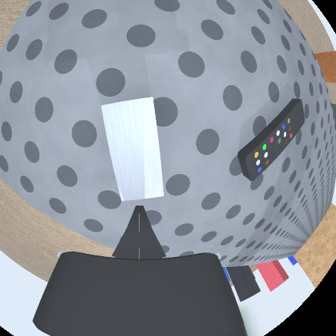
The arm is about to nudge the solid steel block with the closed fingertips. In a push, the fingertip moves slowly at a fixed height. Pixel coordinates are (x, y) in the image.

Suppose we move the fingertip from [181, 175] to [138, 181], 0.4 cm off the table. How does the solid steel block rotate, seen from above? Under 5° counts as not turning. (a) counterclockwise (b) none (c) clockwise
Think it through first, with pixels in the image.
In the image, it goes mostly left.
The center of mass is at [135, 151].
The push's line passes below the center of mass.
Pushing left, below the center of mass, turns it clockwise.
Answer: c
